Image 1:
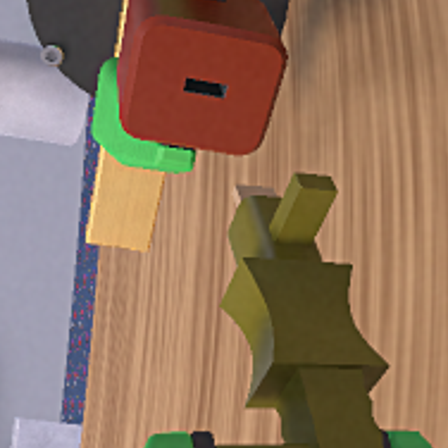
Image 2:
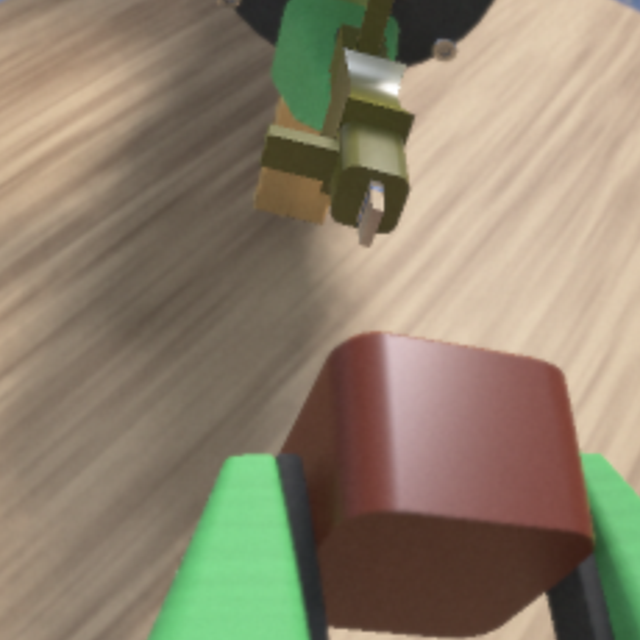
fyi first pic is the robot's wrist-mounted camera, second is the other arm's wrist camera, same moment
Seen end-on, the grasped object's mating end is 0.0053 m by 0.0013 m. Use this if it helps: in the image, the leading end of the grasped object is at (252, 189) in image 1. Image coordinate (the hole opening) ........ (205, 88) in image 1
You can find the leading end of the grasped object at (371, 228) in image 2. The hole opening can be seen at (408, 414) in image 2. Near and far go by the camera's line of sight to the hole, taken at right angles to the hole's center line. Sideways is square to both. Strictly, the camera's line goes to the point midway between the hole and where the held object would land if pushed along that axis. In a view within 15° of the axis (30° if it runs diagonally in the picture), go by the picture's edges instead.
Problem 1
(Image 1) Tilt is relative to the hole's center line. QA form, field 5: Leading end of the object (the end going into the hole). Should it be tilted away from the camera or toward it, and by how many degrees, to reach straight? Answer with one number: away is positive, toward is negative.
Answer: 10.0°
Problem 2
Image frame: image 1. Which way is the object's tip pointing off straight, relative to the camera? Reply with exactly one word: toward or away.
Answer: toward
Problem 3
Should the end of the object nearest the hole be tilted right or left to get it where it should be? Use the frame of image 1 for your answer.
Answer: right
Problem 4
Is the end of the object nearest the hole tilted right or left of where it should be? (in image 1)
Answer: left
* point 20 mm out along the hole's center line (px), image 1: (223, 163)
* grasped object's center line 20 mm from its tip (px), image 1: (297, 320)
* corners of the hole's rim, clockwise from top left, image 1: (187, 78), (226, 85), (223, 97), (184, 90)
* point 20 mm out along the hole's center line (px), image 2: (388, 245)
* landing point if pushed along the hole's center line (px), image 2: (393, 431)
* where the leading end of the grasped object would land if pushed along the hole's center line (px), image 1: (225, 90)
